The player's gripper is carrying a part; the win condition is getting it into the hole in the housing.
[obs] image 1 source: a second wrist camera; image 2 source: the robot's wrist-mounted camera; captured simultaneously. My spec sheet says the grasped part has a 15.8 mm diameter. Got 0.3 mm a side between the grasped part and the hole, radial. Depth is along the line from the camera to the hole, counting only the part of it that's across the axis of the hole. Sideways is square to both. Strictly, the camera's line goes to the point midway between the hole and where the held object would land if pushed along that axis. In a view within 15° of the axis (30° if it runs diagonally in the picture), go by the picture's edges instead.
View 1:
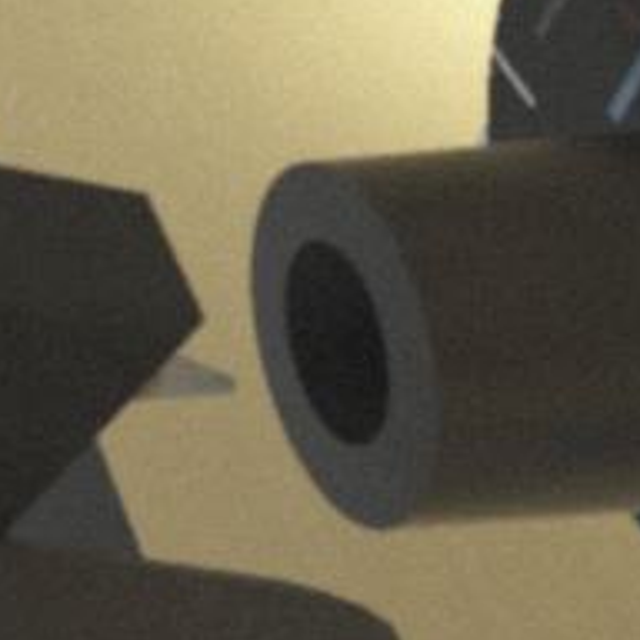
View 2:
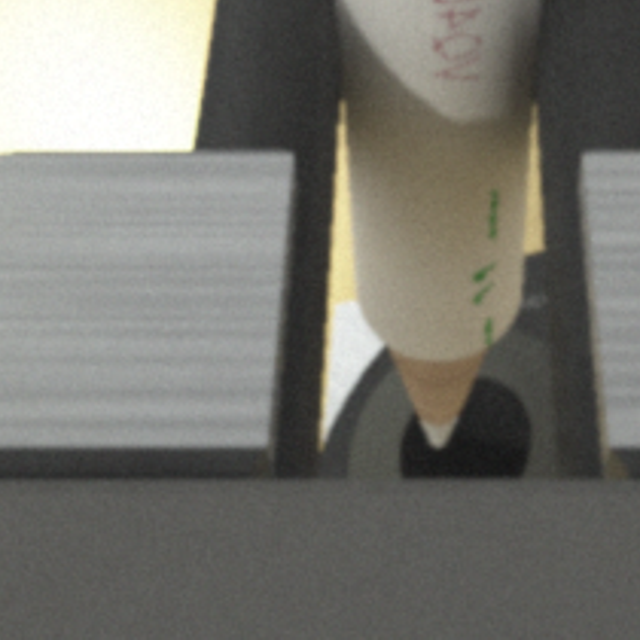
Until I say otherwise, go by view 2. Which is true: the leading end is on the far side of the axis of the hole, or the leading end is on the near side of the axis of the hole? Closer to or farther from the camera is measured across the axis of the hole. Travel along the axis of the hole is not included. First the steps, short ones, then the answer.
View 2: leading end at [438, 439], hole at [464, 445]
View 1: leading end at [229, 385], hole at [333, 341]
Let g be the gap along the axis, d the offset away from view 2's camera, and s the offset to the right in view 2
s ≈ -1.7 mm
In view 2 it looks 2.4 mm out along the axis: 0.53 g + 0.85 d + 0.01 s = 2.4
In view 1 it looks 7.8 mm out along the axis: 0.91 g + 0.39 d - 0.13 s = 7.8
Solving: g = 9.7 mm, d = -3.2 mm
So: Near side

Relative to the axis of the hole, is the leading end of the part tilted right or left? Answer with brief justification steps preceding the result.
Leading end at [438, 439]
50 mm back along its center line: [438, 162]
If it were straight, that would be at [227, 192]
The difference has a component of 176.7 px right
At about 11.76 px/mm, that's 176.7 / 11.76 = 15.0 mm
Its tail end leans asin(15.0 / 50) = 17° that way, so its leading end points left
So: Left
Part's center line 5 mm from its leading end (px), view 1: [173, 375]
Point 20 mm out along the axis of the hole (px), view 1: [79, 362]
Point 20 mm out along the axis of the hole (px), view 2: [397, 364]
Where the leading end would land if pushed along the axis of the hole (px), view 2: [469, 476]
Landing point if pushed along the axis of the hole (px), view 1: [356, 375]
